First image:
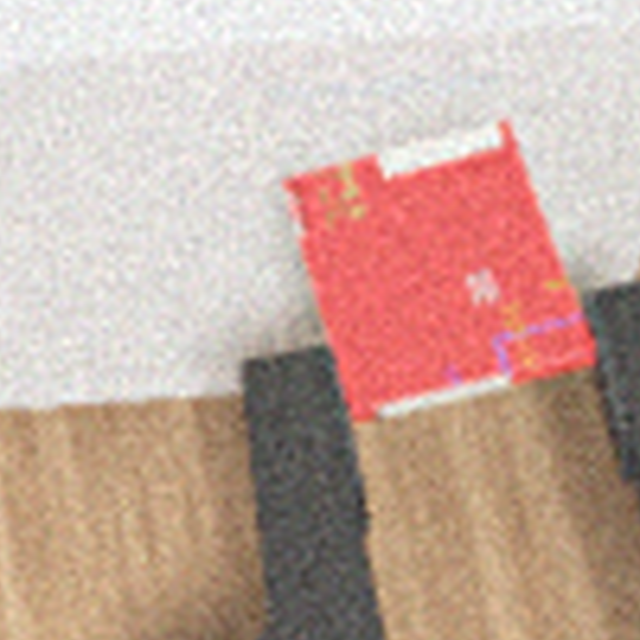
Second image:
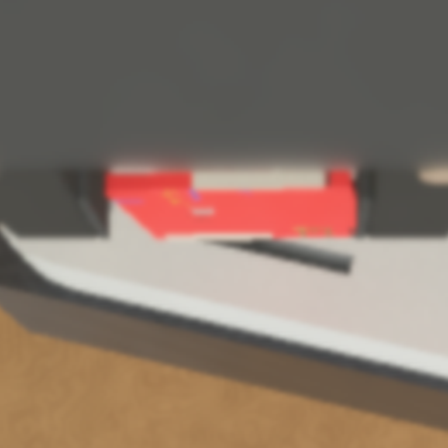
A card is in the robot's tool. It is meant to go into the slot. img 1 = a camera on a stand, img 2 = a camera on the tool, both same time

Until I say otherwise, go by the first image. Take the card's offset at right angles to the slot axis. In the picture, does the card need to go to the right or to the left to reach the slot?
It needs to go to the right.

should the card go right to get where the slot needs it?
yes

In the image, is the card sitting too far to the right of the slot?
No

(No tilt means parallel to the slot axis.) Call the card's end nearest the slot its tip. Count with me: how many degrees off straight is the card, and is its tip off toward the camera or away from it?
3 degrees, away from the camera.

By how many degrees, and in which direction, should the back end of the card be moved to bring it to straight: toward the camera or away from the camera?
3°, away from the camera

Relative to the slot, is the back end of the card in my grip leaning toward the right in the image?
Yes

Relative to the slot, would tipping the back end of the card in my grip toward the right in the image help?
No

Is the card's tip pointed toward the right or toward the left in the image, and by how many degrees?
Toward the left, 4°

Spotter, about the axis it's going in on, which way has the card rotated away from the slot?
Counterclockwise

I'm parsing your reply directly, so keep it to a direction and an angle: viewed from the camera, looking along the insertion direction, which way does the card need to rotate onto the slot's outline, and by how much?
clockwise 13°

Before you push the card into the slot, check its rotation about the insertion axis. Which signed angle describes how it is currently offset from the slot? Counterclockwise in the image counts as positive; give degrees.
+13°
